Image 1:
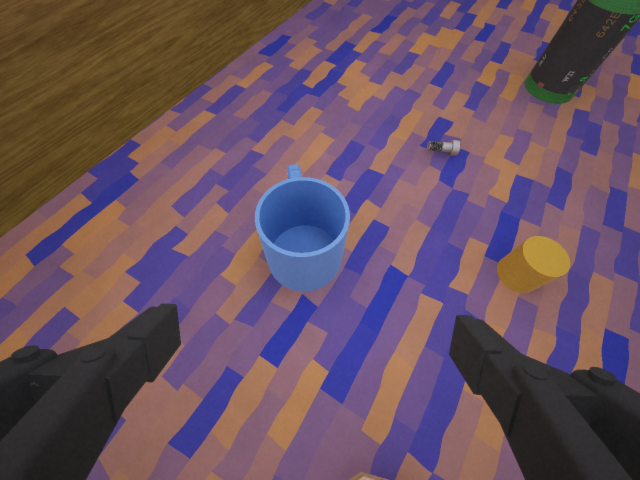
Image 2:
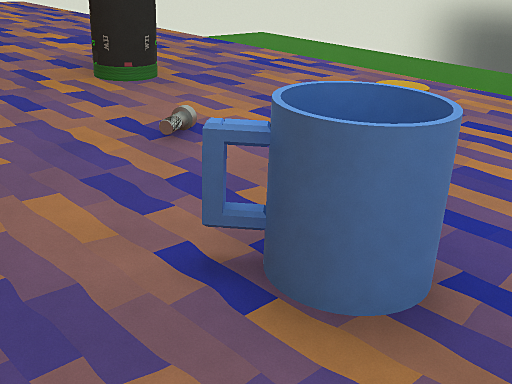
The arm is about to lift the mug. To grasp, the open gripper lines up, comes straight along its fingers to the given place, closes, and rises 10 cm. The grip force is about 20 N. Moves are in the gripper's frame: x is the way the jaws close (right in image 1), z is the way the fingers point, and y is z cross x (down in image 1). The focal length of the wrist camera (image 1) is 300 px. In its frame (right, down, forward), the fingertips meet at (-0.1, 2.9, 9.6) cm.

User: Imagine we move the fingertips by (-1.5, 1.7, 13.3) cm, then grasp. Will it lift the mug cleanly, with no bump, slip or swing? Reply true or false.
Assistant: false

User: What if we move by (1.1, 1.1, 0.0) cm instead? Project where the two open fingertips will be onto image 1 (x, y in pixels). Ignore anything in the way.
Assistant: (217, 355) and (480, 365)

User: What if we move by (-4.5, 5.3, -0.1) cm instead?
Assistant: (68, 448) and (305, 457)

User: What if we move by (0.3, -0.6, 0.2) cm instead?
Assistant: (189, 303) and (459, 313)

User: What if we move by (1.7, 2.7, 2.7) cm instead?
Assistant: (253, 346) and (454, 354)
